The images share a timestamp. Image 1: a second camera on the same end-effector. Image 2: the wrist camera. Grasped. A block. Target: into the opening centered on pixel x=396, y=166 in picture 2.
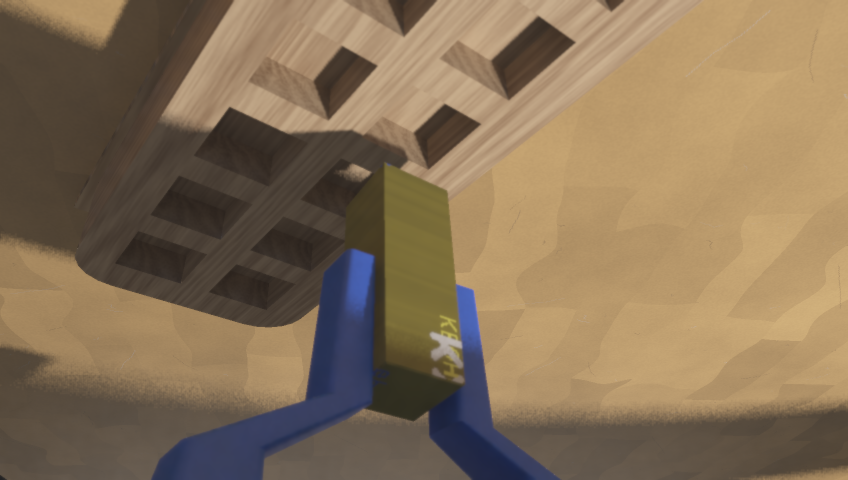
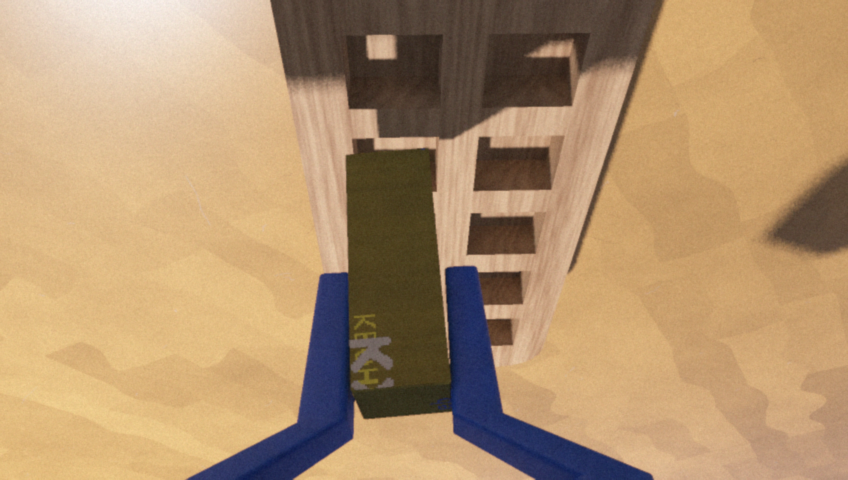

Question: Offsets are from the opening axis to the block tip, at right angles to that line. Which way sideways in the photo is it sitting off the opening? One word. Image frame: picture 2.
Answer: left
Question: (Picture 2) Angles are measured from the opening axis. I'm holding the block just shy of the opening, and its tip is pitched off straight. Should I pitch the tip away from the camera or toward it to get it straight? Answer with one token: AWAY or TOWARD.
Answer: AWAY
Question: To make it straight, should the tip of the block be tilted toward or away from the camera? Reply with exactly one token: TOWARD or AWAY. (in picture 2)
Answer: AWAY
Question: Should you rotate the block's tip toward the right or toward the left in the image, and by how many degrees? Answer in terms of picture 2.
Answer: Toward the right, 2.7°
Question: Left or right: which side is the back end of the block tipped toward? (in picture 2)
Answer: Right
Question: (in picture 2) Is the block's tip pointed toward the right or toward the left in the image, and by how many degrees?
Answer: Toward the left, 2.7°
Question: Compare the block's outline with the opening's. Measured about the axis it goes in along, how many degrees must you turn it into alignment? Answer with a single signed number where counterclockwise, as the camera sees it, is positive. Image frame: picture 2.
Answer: -3.6 degrees
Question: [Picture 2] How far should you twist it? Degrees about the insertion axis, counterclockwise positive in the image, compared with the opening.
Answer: -3.6
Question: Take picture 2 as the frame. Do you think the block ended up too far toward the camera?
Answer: Yes
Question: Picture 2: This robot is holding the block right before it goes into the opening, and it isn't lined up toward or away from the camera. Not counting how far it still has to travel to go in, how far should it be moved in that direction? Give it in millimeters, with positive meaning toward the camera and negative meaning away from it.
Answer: -9.6 mm
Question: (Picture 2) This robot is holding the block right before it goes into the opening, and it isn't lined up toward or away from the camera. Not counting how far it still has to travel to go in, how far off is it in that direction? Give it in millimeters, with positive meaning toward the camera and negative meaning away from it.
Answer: +9.6 mm
